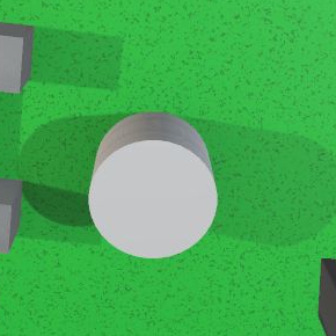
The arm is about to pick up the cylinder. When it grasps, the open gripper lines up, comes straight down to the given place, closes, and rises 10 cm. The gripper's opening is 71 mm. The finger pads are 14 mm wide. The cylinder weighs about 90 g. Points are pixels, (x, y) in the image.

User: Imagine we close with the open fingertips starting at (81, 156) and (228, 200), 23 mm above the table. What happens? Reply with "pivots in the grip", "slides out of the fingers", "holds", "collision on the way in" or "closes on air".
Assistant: holds
